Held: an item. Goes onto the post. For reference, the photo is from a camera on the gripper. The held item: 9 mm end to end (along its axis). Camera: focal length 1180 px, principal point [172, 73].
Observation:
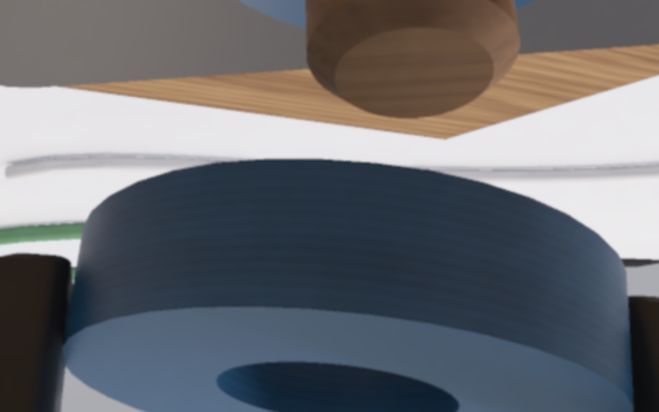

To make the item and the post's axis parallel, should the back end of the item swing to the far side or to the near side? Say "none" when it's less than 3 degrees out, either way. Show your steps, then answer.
If it were straight, the item would be seen about 64° from end-on
It's seen about 71° from end-on
Its back end leans 71 - 64 = 7° to the far side, so its leading end points to the near side
Answer: near side
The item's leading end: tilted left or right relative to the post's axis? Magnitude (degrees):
right, 6 degrees
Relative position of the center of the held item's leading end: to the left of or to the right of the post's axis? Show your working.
Leading end at [344, 267], post at [413, 75]
Gap along the axis ≈ 13.0 mm
Pushed straight on, it lands at [338, 110]
Its miss has a component of 76.7 px left
Scale that way ≈ 13.79 px/mm
Offset = 76.7 / 13.79 = 5.6 mm
Answer: left
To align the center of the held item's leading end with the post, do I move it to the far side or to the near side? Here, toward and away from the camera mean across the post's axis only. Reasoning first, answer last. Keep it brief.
Leading end at [344, 267], post at [413, 75]
Gap along the axis ≈ 13.0 mm
Pushed straight on, it lands at [338, 110]
Its miss has a component of 30.7 px to the far side
Scale that way ≈ 7.72 px/mm
Offset = 30.7 / 7.72 = 4.0 mm
Answer: near side
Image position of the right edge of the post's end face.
[493, 70]
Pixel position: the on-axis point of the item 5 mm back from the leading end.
[339, 338]
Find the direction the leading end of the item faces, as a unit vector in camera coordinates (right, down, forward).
[0.13, -0.88, 0.46]
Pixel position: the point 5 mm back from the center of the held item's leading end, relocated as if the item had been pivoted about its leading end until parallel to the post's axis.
[346, 336]
